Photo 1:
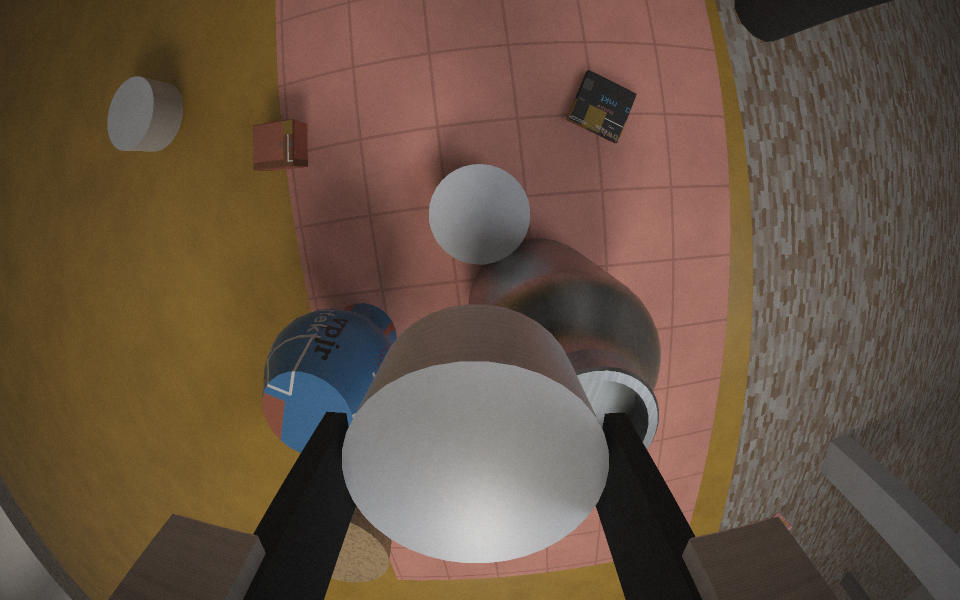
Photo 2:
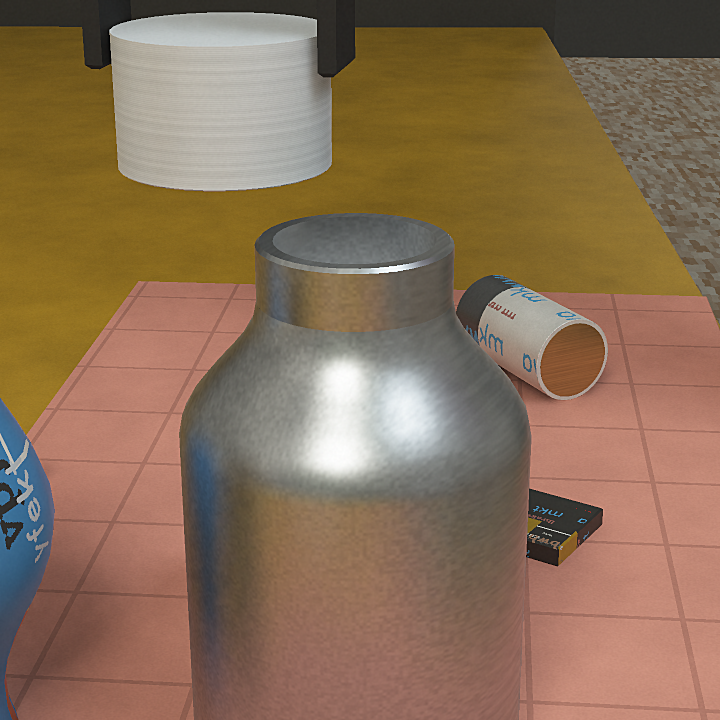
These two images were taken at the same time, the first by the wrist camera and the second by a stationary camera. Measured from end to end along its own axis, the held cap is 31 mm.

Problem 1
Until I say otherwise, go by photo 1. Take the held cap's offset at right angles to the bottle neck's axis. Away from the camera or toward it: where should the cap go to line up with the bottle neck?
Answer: Away from it
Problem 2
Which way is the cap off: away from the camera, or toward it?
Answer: toward
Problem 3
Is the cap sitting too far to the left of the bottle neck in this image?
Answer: Yes
